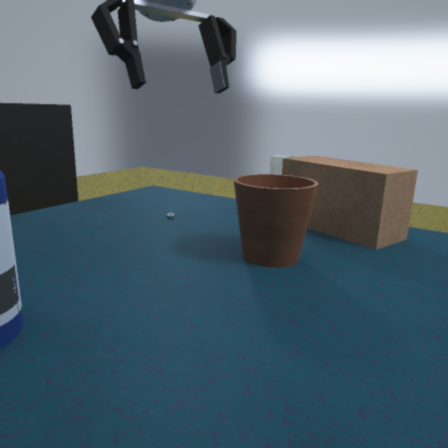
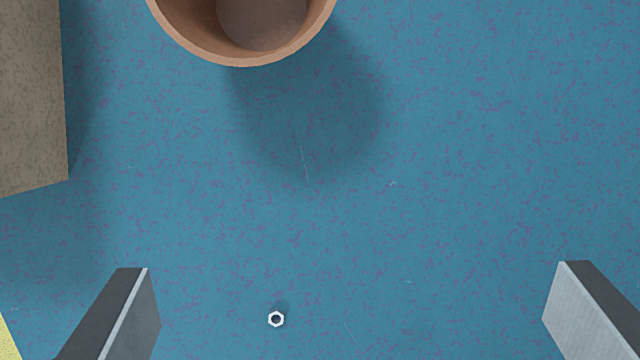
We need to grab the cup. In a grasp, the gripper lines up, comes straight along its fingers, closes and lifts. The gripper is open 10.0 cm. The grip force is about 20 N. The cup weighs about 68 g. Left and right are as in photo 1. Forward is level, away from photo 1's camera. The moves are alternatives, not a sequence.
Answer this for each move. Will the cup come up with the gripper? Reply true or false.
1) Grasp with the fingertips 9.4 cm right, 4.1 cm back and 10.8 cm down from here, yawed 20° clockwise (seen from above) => true
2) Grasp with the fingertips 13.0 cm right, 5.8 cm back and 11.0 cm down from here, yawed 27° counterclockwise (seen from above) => false
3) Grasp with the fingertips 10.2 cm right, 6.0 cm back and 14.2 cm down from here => true
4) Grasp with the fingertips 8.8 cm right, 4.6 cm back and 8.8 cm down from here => false
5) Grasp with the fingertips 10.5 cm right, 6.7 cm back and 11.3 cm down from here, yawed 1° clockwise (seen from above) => true
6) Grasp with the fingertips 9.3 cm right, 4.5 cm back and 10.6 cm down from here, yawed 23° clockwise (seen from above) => true
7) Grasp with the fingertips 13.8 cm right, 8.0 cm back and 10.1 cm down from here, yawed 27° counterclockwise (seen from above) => false
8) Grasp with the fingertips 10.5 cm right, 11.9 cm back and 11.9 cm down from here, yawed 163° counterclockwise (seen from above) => false
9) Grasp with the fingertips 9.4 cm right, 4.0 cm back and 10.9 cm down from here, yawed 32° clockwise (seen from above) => true
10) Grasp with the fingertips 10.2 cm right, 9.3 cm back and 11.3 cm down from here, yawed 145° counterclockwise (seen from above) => false
